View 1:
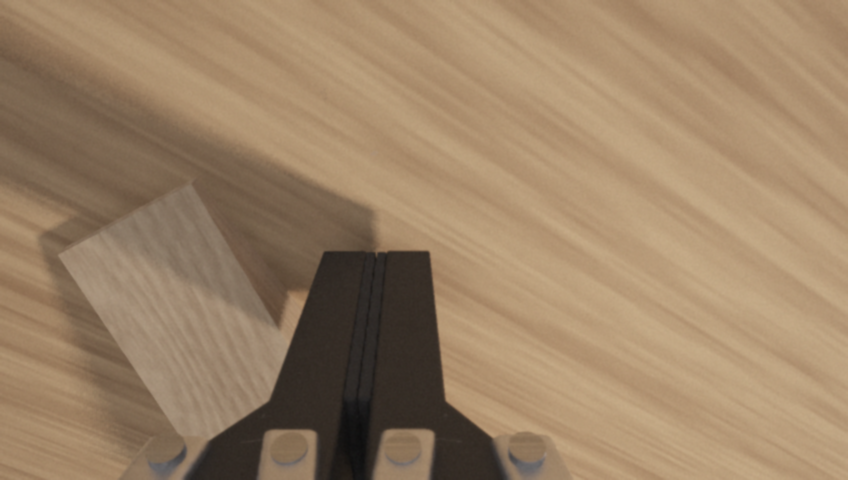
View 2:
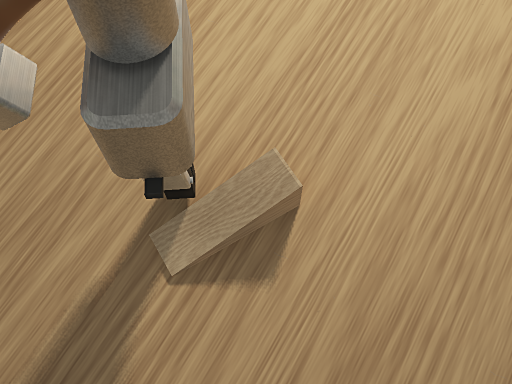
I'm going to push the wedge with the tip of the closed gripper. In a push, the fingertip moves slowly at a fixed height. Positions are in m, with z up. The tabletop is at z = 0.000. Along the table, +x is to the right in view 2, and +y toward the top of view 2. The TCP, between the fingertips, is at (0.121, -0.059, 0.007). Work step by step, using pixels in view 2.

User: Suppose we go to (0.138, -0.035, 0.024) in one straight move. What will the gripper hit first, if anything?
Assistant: Path of the gripper's tip: (181, 185) to (204, 144)
Height above the table: 0.007 m to 0.024 m
Nothing is in the way.
Answer: Nothing
